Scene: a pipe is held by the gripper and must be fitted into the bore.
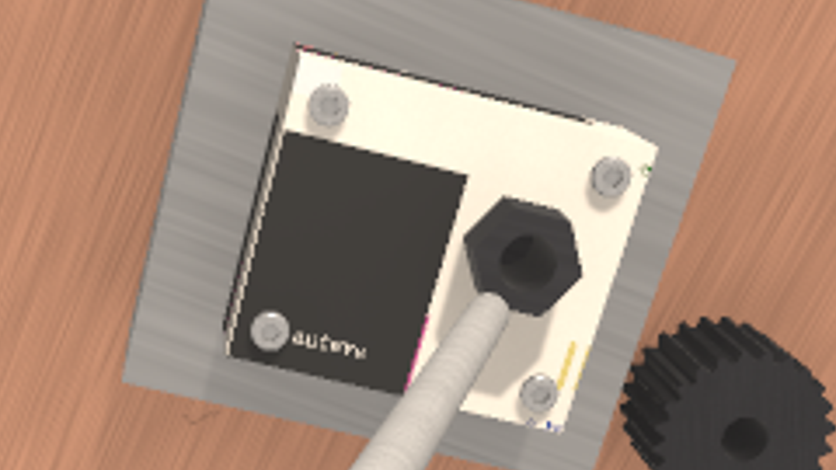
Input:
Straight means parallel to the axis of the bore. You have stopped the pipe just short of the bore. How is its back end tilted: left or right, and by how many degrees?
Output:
Left, 17.5°
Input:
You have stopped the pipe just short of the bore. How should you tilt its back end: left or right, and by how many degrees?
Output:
Right, 17.5°
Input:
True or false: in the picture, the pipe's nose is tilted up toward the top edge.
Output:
False
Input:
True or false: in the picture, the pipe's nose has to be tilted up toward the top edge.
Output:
True
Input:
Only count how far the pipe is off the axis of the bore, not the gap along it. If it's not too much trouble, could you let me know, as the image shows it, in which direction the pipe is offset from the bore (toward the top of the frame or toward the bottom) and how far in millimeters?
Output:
Toward the bottom of the frame, 6.8 mm
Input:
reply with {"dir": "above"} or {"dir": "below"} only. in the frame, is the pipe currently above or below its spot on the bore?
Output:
{"dir": "below"}
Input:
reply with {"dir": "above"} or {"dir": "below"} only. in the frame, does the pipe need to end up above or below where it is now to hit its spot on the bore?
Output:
{"dir": "above"}
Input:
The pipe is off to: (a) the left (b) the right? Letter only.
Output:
a
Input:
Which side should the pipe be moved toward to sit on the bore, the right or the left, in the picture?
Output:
right
